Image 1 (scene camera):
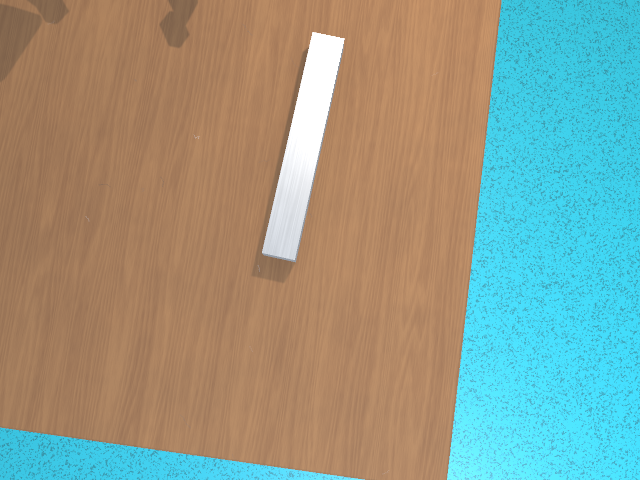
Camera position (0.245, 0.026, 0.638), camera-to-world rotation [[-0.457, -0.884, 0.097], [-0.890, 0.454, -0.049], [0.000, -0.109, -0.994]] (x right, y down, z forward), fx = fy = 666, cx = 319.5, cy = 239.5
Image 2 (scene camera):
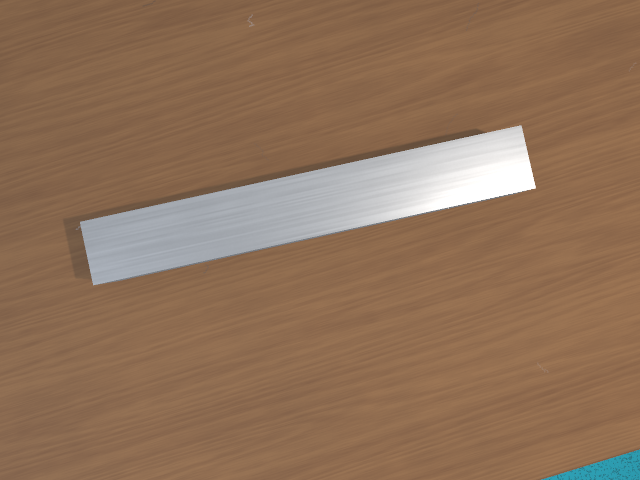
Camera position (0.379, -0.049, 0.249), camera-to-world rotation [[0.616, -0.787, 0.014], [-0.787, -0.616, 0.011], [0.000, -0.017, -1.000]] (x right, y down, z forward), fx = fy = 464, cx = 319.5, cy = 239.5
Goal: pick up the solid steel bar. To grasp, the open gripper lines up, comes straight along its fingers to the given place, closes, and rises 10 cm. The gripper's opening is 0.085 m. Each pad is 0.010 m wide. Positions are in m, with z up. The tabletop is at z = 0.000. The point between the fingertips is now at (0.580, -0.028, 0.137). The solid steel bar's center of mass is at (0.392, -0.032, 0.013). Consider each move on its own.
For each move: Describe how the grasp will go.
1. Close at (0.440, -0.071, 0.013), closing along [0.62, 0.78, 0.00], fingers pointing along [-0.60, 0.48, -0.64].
It swings in the fingers, since they grip too far from its center of mass.
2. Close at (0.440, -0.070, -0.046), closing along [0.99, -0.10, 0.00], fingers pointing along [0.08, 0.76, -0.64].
A finger hits the table on the way in.
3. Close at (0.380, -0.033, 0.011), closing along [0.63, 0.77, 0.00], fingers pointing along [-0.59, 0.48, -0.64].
It's held firmly, and lifts cleanly.
